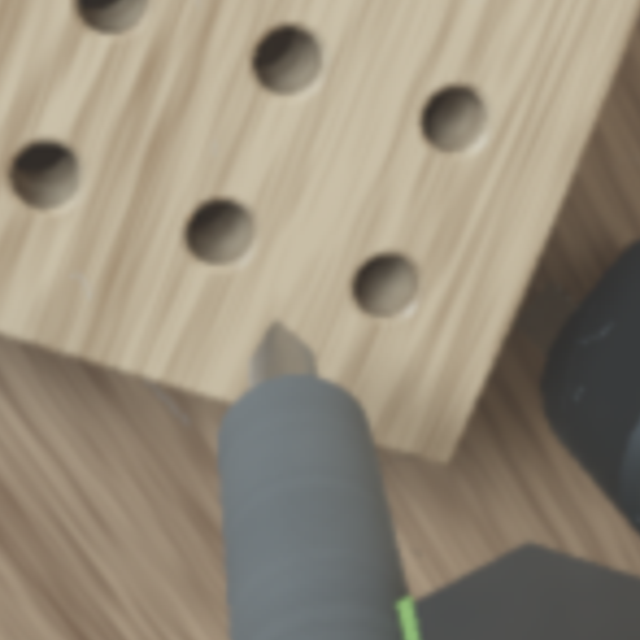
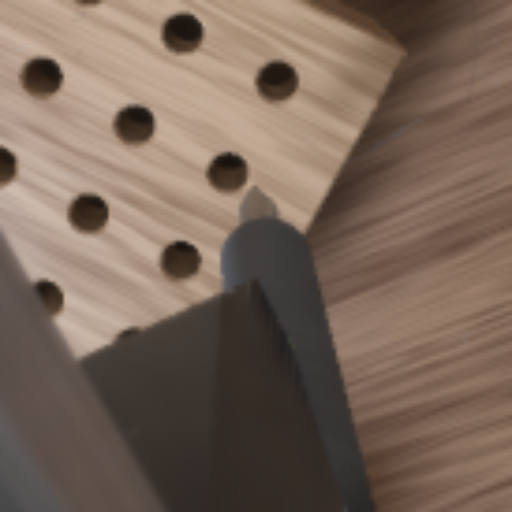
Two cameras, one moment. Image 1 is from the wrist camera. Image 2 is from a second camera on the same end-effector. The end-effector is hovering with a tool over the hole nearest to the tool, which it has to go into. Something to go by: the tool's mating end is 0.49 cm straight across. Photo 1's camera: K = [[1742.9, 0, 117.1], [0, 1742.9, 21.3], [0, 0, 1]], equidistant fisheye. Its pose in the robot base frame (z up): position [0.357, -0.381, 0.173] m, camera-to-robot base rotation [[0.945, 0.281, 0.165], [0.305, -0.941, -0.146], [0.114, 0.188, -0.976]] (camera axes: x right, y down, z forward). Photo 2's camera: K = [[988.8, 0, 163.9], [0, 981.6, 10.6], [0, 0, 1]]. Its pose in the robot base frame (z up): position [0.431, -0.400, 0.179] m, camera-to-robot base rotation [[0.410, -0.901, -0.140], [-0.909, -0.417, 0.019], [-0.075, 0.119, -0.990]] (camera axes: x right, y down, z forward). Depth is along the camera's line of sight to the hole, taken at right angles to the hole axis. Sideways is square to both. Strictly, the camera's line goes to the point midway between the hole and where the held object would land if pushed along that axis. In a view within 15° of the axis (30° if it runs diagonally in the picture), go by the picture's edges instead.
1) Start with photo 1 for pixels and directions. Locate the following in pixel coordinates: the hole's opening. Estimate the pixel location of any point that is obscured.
[221, 235]
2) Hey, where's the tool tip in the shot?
[276, 323]
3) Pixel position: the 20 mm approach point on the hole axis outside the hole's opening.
[268, 319]
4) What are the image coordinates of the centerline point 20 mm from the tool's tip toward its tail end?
[295, 449]
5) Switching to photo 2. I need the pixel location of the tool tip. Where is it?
[254, 187]
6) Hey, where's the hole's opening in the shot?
[229, 172]
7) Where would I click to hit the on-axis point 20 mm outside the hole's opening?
[227, 217]
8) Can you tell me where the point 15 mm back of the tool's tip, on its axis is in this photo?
[262, 241]
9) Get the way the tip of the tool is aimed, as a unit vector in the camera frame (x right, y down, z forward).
[0.02, -0.26, 0.97]
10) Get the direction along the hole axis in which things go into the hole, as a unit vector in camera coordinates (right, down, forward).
[0.08, -0.12, 0.99]
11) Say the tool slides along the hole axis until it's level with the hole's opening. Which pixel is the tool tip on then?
[253, 161]
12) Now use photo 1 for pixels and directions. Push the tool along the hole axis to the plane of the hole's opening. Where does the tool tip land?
[246, 270]
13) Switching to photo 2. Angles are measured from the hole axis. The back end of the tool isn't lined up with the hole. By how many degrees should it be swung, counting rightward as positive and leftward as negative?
-3°
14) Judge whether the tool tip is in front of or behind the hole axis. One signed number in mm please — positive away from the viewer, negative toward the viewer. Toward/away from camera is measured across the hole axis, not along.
-2
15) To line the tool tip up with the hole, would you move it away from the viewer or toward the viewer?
away
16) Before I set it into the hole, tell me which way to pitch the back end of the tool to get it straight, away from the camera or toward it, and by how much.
Toward the camera by 8°
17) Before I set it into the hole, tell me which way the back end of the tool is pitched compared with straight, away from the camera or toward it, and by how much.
Away from the camera by 8°
